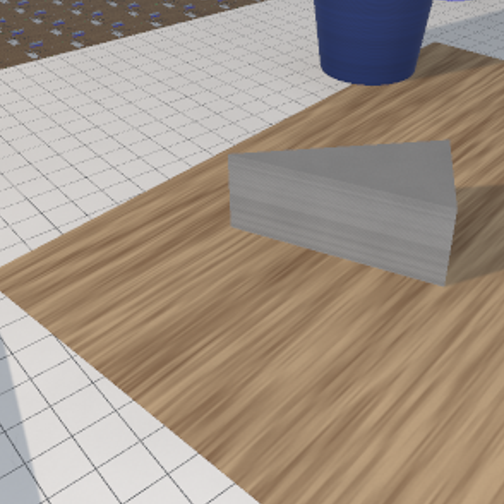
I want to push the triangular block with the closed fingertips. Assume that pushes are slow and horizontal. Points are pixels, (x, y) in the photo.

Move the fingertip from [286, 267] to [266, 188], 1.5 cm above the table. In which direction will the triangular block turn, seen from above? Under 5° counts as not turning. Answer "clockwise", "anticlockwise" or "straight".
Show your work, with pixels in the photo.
In the photo, it goes mostly up.
The center of mass is at [372, 203].
The push's line passes left of the center of mass.
Pushing up, left of the center of mass, turns it clockwise.
Answer: clockwise
